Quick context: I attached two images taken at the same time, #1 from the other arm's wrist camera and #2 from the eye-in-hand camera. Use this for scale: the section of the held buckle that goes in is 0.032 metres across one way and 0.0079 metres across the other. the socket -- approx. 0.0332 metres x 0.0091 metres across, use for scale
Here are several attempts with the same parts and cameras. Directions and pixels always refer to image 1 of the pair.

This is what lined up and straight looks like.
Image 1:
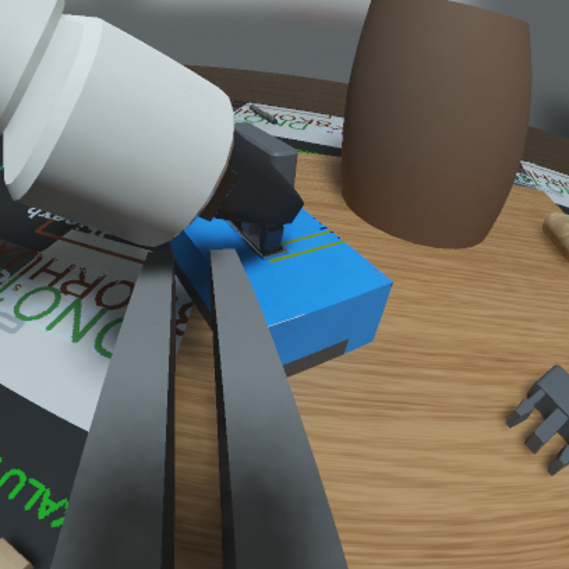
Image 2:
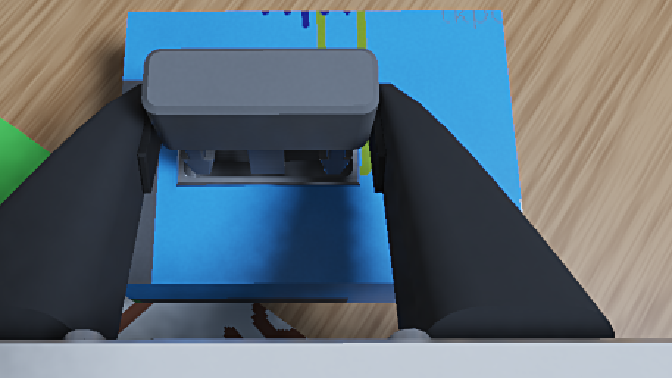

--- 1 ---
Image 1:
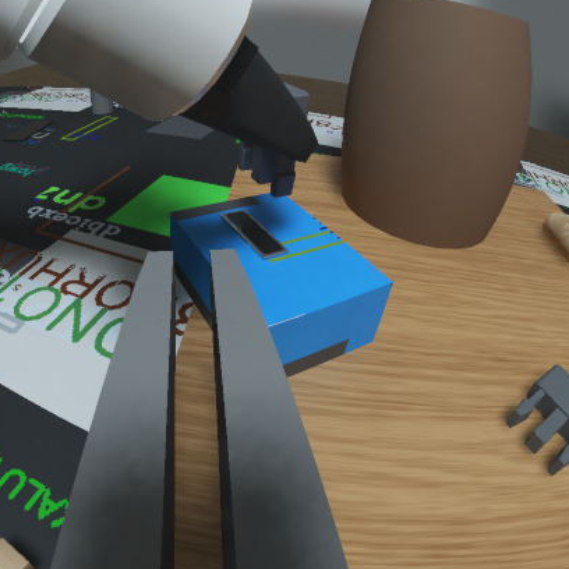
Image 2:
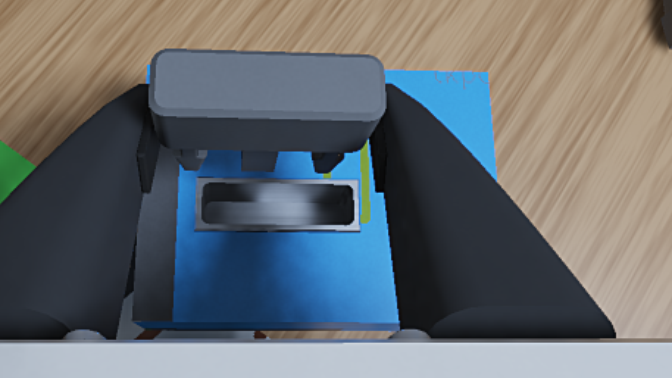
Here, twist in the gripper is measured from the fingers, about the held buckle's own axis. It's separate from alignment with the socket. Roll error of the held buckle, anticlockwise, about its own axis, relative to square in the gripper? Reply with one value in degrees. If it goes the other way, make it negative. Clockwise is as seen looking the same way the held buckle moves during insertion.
0
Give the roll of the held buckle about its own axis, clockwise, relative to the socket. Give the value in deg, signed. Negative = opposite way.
0
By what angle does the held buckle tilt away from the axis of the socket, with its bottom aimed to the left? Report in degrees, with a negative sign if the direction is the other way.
1
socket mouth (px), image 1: x=253, y=230

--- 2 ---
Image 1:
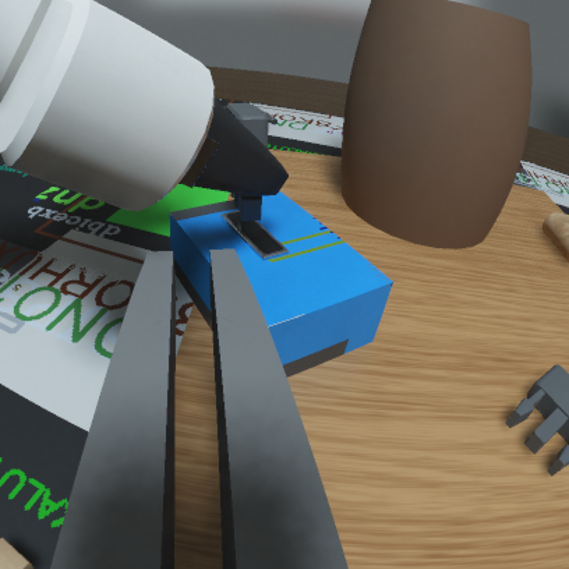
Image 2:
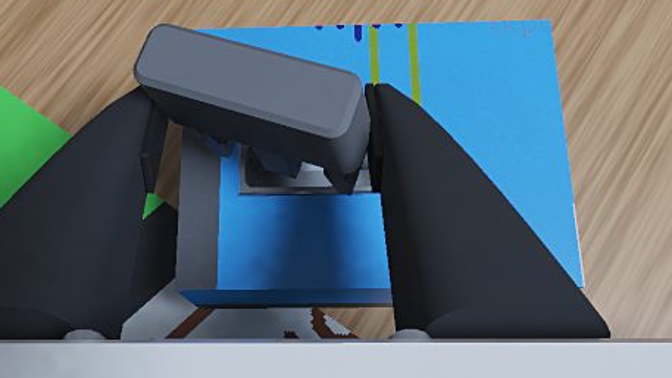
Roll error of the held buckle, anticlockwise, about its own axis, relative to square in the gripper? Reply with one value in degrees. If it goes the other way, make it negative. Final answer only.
-20
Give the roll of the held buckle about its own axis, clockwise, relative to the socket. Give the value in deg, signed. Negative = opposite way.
20
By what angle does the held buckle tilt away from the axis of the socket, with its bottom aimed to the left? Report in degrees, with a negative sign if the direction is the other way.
-3
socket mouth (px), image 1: x=253, y=230

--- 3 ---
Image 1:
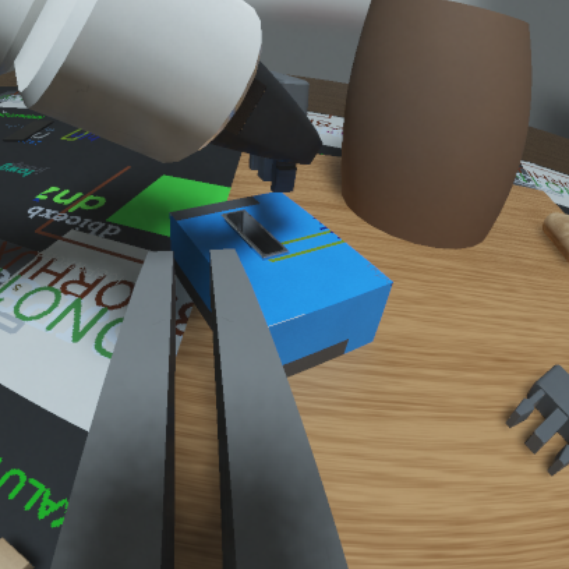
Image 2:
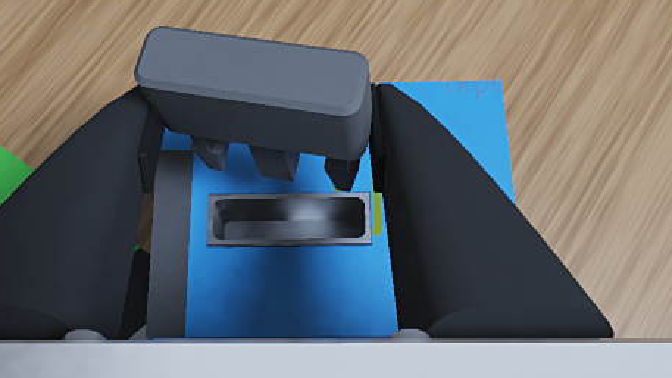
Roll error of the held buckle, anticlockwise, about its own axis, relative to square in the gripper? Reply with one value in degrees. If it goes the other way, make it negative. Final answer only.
-12
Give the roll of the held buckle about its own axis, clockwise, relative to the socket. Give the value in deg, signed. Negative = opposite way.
12
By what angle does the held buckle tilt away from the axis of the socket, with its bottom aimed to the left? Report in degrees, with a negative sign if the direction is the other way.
0
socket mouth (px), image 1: x=253, y=230

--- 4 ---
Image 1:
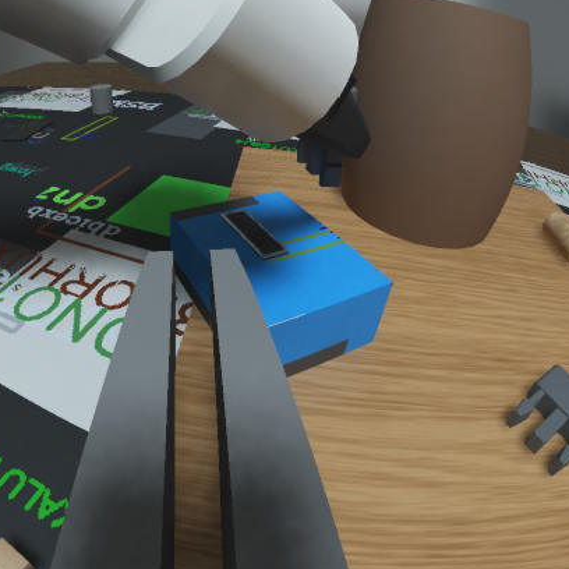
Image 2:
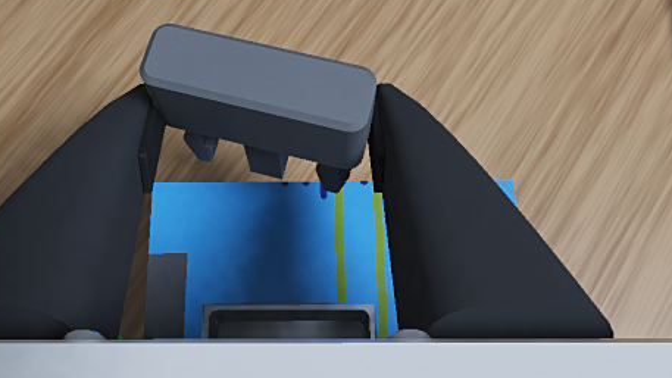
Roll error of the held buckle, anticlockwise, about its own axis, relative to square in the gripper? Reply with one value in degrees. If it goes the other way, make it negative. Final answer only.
-15
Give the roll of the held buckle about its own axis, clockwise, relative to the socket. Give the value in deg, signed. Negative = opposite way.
15
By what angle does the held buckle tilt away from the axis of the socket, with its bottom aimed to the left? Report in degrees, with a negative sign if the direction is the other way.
0
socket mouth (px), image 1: x=253, y=230
